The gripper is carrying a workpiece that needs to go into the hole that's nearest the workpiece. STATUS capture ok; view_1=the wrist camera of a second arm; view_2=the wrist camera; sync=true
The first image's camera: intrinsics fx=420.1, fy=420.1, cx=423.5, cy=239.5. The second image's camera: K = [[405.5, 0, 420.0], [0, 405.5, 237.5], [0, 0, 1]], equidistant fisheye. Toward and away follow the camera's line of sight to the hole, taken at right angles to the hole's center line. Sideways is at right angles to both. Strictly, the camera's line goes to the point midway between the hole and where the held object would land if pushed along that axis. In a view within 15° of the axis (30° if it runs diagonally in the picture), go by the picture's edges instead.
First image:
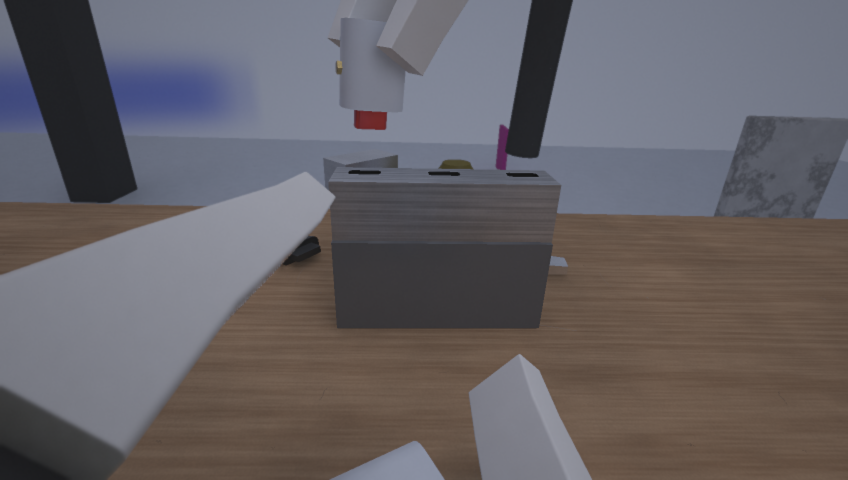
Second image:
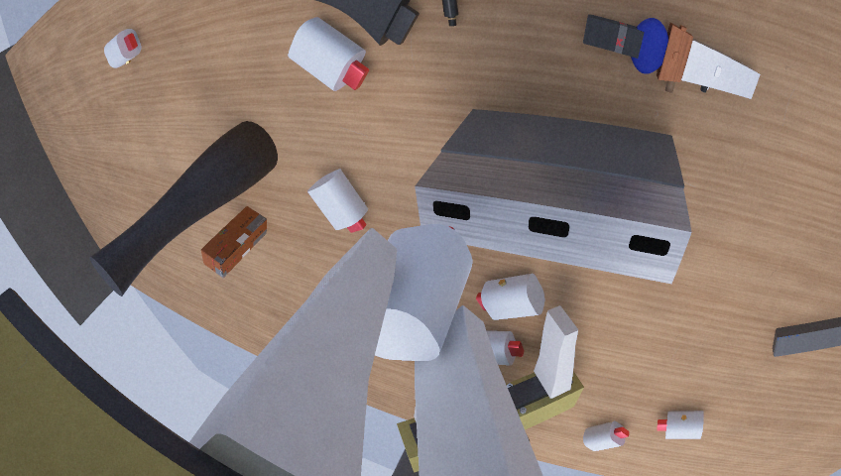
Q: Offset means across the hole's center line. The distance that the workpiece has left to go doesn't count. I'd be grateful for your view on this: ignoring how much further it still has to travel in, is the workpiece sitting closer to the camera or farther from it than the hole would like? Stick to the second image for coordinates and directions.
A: closer

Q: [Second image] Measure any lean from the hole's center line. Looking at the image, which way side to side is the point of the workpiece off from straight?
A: Left

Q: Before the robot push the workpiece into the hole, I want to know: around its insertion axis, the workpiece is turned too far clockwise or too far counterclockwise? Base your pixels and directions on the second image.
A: Too far counterclockwise

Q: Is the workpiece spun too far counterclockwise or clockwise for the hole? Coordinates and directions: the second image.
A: Counterclockwise

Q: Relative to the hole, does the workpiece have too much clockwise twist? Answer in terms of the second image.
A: No.

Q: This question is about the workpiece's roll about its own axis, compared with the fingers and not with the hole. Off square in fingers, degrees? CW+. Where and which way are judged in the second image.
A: +23°

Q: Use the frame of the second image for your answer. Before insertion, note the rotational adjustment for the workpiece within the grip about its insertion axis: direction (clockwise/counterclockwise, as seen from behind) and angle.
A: Counterclockwise, 23°

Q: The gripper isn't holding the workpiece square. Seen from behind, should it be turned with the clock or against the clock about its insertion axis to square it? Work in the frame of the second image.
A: It should be turned against the clock.

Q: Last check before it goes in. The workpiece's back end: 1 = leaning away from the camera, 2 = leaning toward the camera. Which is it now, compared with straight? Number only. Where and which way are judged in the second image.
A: 2
